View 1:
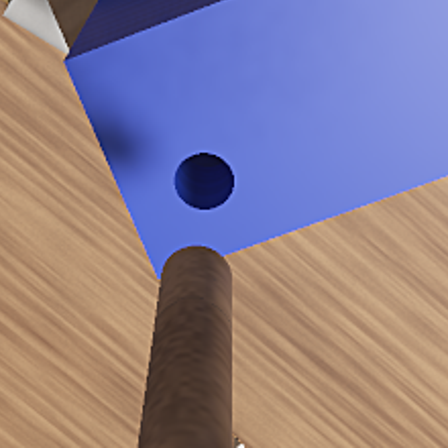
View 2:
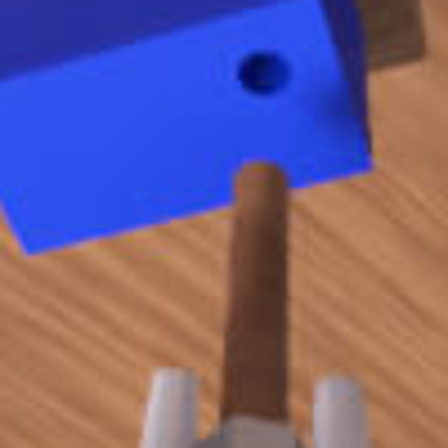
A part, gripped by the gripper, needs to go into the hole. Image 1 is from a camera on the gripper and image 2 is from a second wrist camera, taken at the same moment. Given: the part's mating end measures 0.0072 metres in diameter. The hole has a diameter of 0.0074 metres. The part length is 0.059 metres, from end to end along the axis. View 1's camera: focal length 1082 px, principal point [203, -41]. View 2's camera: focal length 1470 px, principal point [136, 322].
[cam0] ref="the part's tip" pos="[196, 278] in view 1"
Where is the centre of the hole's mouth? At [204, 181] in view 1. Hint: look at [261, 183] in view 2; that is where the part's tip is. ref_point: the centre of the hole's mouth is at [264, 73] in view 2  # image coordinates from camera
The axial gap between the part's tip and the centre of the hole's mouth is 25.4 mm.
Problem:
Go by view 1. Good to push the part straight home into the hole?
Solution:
Yes. It's lined up and straight, so slide it straight in.
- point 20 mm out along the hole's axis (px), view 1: [198, 255]
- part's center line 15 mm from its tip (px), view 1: [190, 361]
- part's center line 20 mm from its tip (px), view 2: [258, 285]
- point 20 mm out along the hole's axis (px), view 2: [262, 158]
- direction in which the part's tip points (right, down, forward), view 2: [0.08, -0.66, 0.74]
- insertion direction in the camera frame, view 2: [0.08, -0.67, 0.74]
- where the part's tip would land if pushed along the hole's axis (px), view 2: [264, 74]
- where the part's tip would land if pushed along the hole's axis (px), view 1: [204, 181]
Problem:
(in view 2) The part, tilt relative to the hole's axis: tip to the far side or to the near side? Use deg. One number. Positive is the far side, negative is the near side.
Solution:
0
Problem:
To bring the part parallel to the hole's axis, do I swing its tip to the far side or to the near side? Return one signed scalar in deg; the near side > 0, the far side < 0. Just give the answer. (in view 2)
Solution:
0
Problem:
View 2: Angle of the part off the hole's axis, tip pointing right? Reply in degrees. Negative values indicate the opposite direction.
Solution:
0
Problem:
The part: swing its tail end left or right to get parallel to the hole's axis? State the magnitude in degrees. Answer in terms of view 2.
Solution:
0 degrees
